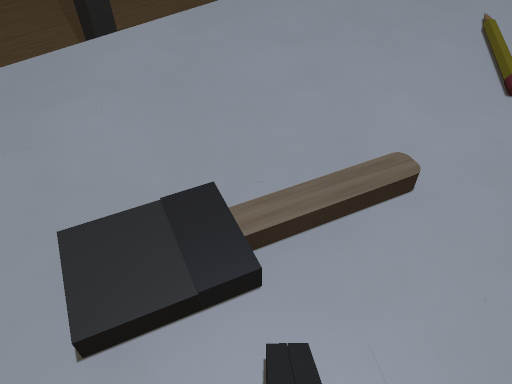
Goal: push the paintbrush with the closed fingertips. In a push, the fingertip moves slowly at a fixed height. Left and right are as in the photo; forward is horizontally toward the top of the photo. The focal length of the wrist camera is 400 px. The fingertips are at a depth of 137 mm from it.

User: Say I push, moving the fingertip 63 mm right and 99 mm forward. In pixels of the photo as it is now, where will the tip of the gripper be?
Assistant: (398, 168)

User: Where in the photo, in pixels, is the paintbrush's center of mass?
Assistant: (224, 234)

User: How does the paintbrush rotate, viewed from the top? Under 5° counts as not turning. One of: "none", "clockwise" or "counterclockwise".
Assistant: counterclockwise

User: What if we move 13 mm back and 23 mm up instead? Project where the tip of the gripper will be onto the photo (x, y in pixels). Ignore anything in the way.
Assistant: (293, 375)

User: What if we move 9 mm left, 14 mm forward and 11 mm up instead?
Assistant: (261, 308)
